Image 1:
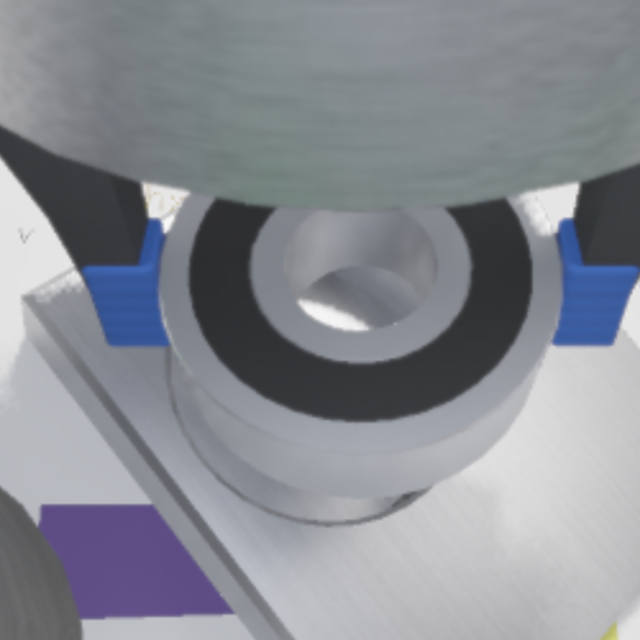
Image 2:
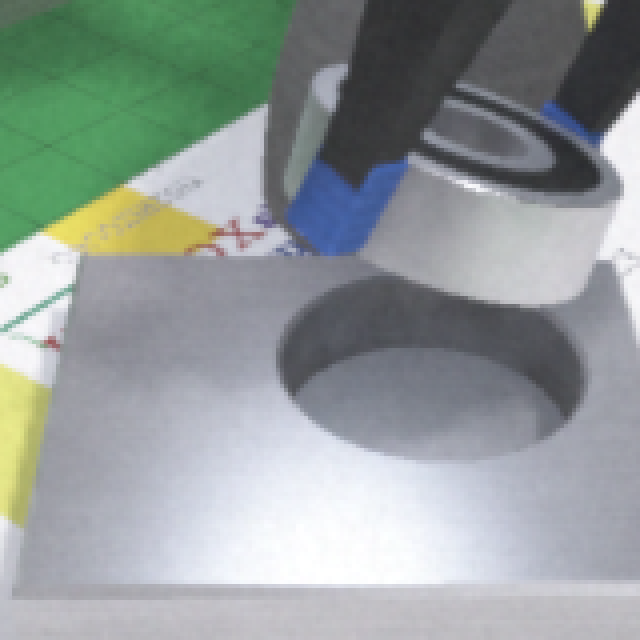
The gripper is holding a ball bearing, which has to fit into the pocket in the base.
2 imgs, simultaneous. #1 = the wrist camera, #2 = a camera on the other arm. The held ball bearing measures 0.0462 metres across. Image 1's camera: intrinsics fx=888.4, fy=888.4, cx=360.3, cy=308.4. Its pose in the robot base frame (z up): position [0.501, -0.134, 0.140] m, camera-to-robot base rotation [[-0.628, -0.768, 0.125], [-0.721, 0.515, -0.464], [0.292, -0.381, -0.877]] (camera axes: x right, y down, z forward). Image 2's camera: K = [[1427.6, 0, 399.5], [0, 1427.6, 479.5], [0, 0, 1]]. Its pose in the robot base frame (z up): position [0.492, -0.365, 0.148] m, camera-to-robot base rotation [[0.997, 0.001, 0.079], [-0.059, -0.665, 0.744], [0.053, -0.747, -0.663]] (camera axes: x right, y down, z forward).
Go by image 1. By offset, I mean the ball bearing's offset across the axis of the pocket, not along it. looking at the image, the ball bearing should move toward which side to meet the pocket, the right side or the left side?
the right side
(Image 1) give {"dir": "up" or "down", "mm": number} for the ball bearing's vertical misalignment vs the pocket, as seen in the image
{"dir": "down", "mm": 2.2}
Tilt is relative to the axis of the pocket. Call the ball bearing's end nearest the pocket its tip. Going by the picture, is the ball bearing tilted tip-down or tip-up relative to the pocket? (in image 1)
tip-down
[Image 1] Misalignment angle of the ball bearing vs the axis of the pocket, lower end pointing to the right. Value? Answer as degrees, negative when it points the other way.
16.9
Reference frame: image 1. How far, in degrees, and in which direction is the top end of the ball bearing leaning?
16.9° to the left
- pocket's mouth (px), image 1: (327, 365)
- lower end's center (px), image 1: (360, 323)
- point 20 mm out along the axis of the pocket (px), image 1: (366, 315)
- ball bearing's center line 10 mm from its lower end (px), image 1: (360, 283)
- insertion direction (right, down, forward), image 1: [-0.29, 0.38, 0.88]
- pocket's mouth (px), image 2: (433, 359)
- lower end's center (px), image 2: (437, 225)
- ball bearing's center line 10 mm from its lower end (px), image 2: (460, 161)
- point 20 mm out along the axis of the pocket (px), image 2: (442, 248)
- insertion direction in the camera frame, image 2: [-0.05, 0.75, 0.66]
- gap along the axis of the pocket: 22.3 mm
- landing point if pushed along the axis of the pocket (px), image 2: (427, 349)
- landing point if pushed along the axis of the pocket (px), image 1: (317, 377)
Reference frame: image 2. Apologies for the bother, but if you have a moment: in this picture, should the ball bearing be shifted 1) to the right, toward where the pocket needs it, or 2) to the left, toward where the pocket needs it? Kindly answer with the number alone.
1
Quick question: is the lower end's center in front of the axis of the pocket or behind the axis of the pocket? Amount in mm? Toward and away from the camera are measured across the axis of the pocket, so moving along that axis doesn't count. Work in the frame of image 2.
behind, 2.5 mm
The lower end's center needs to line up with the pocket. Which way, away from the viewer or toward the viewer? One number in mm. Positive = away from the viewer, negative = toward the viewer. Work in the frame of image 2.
-2.5
